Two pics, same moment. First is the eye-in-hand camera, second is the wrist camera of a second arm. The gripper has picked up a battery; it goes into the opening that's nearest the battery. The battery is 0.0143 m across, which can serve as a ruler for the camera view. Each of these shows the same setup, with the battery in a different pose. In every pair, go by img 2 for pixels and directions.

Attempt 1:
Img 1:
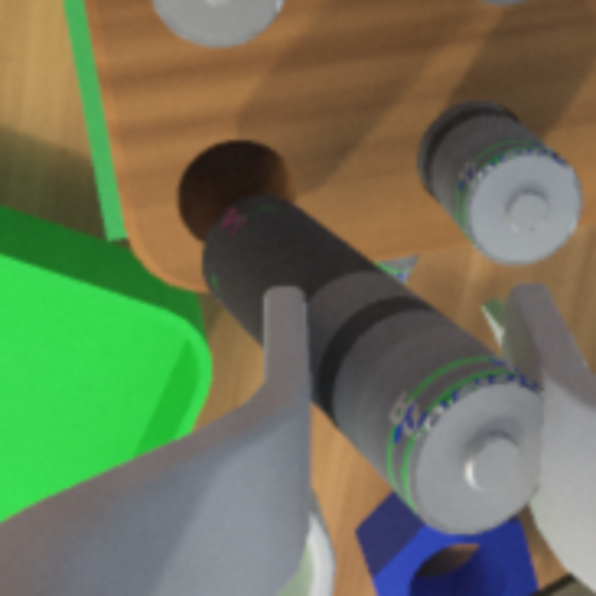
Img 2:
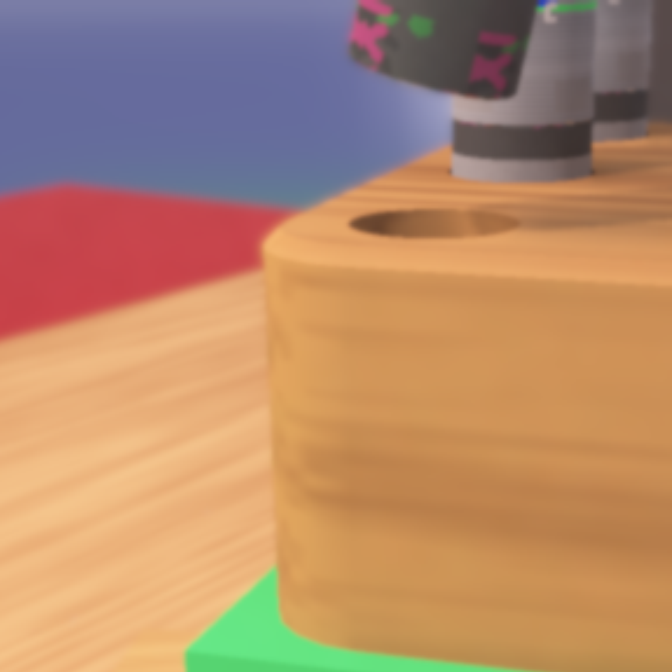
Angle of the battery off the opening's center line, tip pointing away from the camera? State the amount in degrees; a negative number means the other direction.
4

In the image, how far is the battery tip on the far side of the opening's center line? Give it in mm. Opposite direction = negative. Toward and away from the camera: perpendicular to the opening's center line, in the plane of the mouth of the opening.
-2.8

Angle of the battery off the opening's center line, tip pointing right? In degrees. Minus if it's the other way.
-13
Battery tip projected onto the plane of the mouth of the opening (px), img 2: [432, 229]

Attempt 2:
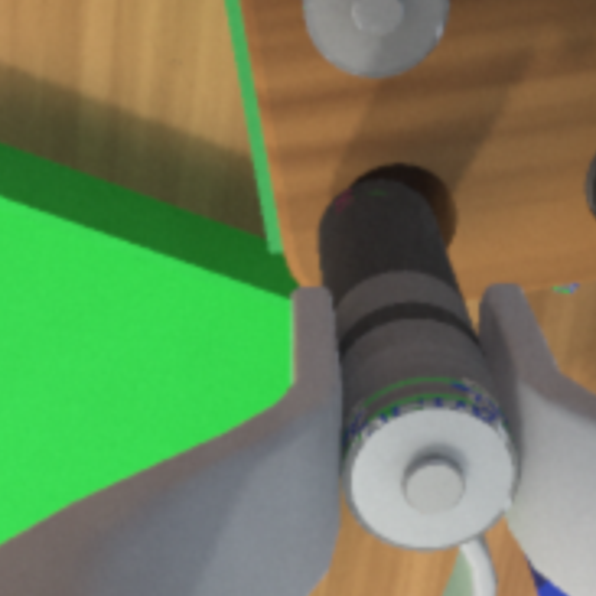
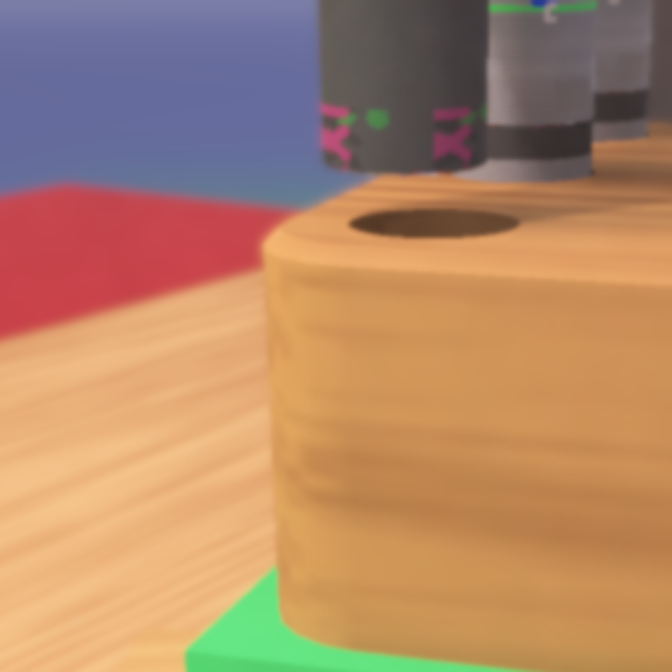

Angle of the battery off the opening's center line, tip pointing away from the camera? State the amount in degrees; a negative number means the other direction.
0

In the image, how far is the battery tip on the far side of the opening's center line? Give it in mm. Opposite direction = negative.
1.4

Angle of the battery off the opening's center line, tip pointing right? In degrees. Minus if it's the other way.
0
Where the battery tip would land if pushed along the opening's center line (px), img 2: [405, 220]

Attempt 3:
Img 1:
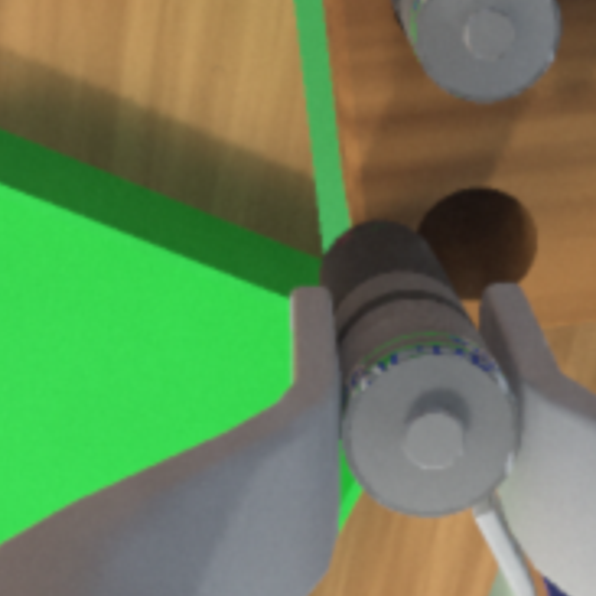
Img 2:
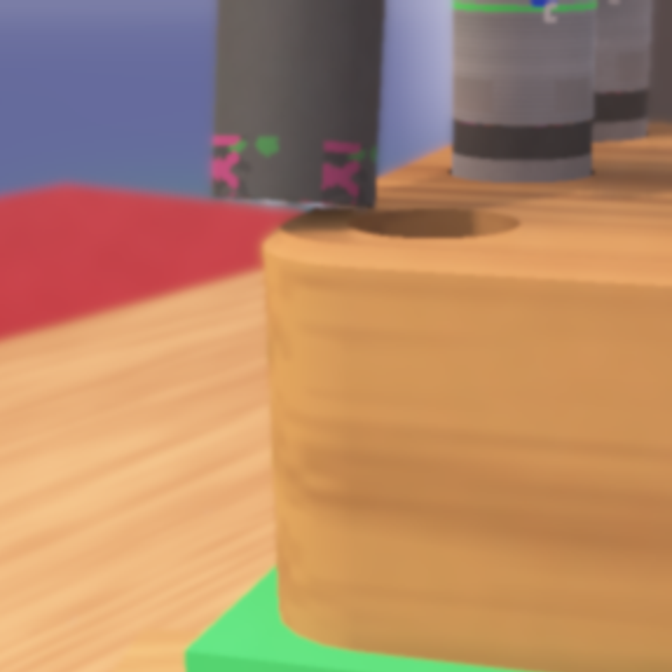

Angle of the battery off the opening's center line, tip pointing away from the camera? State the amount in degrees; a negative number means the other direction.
-10

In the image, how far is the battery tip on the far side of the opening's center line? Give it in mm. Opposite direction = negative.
2.0

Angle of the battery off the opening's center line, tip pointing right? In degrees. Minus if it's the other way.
-4
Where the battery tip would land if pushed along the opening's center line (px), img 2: [294, 220]

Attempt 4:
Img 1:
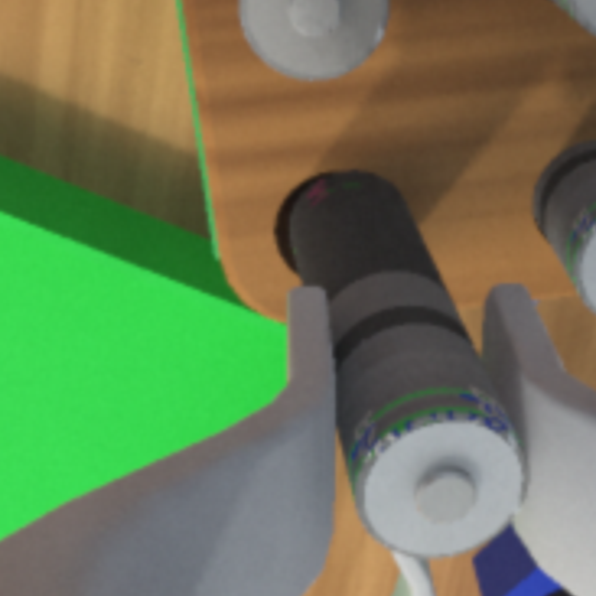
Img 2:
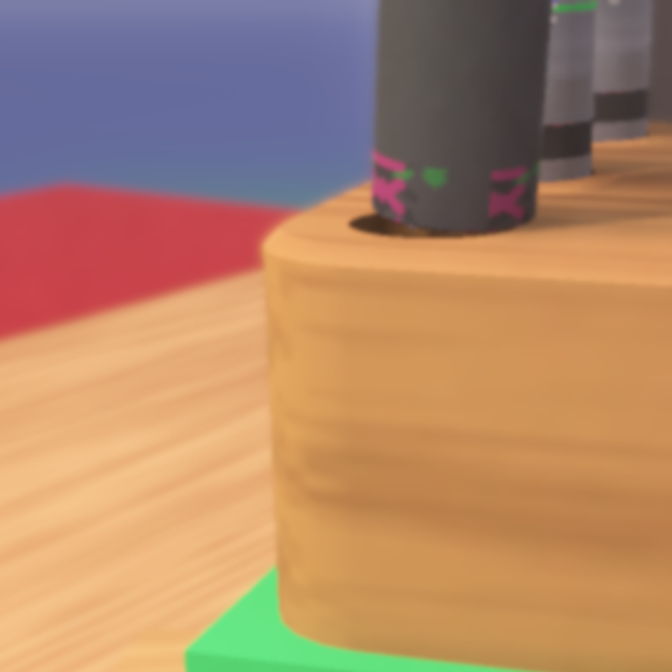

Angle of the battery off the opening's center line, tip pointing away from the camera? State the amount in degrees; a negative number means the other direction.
5

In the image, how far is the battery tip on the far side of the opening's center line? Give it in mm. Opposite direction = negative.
0.4

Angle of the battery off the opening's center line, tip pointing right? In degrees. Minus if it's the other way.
-3
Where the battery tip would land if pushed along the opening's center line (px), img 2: [453, 222]

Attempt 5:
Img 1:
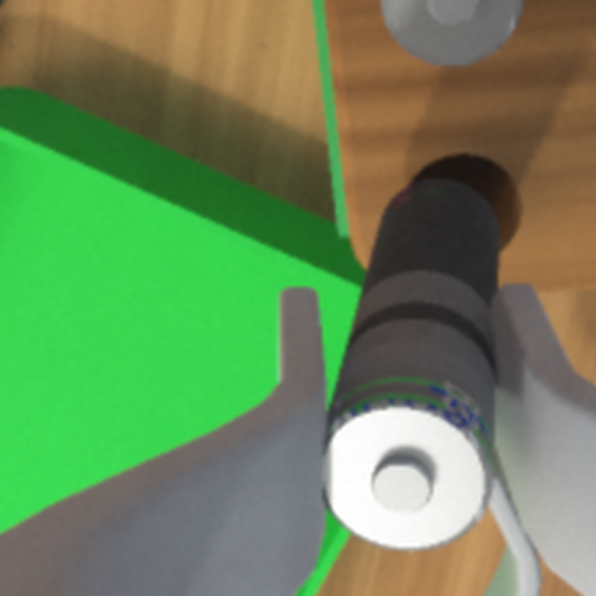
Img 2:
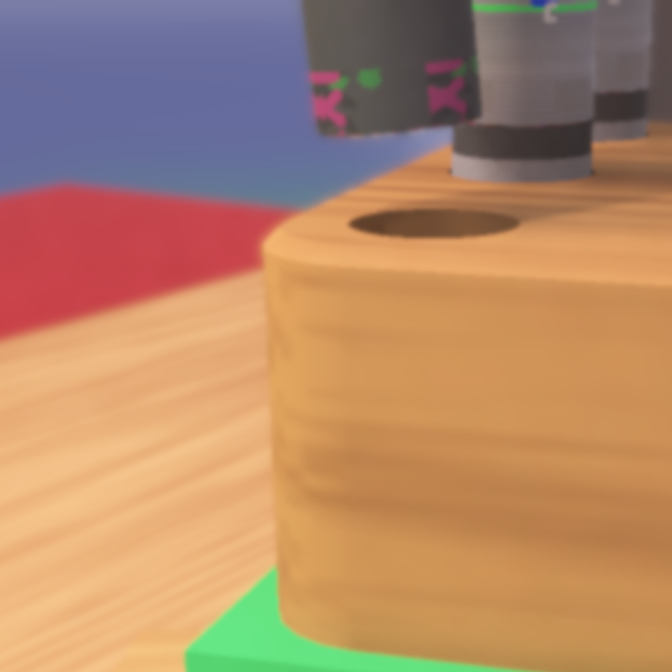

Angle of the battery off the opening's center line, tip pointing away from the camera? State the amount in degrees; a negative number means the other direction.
-2

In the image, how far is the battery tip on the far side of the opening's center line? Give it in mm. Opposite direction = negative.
1.3

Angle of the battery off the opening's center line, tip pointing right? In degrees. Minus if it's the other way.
5
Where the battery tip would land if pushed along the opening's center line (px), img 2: [401, 220]

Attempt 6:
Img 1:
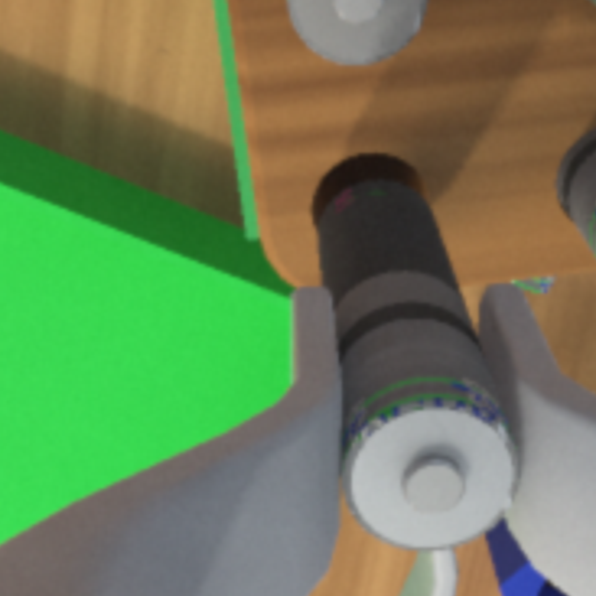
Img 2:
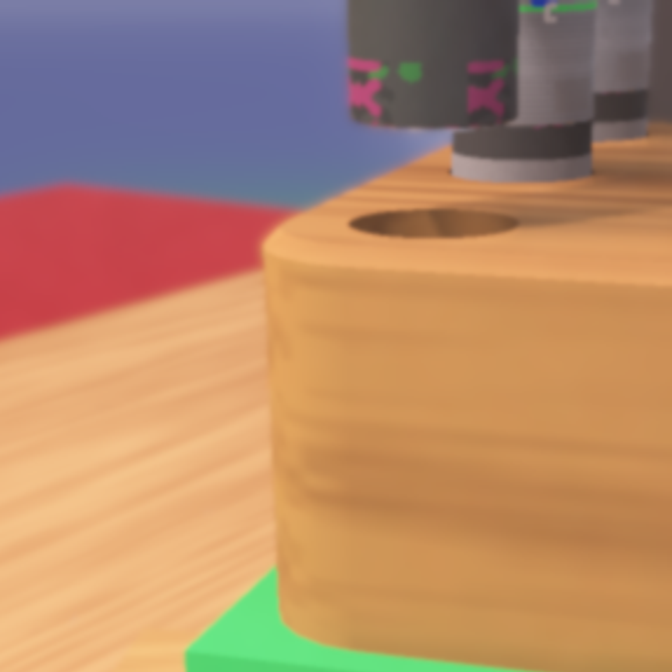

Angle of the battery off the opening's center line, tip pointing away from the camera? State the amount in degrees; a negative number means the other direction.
0

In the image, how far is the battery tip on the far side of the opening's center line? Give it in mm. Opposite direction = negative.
0.0

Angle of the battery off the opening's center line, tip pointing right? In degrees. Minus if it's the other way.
0
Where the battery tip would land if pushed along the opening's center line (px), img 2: [434, 223]
